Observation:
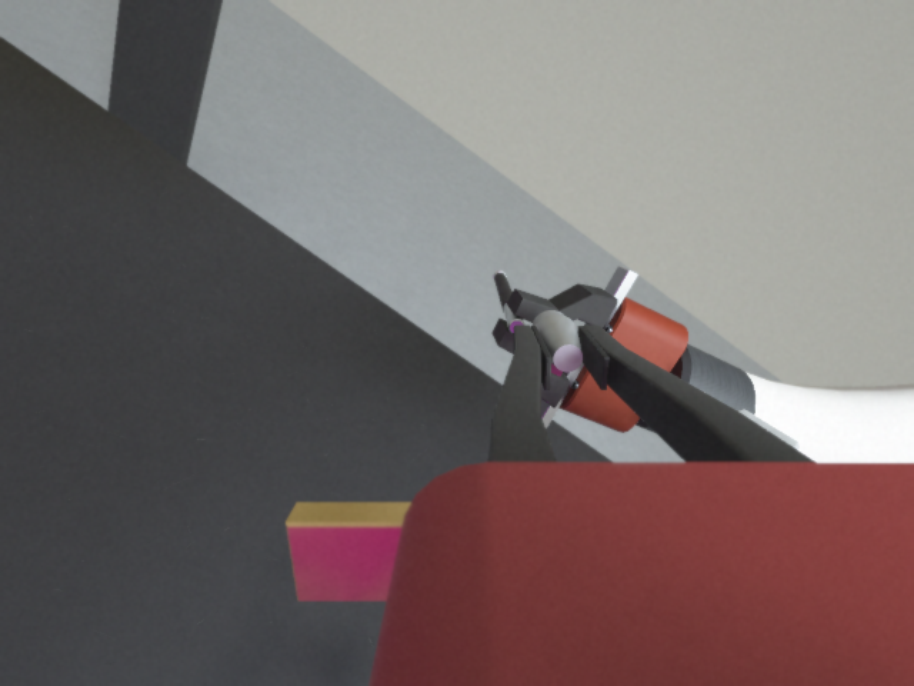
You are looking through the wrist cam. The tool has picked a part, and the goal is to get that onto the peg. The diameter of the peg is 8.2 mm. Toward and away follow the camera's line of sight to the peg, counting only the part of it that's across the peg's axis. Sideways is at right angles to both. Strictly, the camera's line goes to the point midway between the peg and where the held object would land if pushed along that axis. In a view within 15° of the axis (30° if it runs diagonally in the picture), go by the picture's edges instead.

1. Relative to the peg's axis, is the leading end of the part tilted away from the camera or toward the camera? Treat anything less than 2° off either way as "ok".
ok
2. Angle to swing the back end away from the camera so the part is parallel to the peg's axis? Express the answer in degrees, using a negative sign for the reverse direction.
0
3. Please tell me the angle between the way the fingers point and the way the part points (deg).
0°
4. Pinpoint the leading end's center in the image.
[550, 328]
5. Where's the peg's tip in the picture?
[517, 327]
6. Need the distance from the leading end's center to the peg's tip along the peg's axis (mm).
10.4 mm
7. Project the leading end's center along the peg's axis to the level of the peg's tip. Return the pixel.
[546, 322]
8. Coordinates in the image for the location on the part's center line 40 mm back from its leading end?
[567, 358]
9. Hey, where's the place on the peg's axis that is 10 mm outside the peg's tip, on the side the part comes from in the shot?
[519, 333]
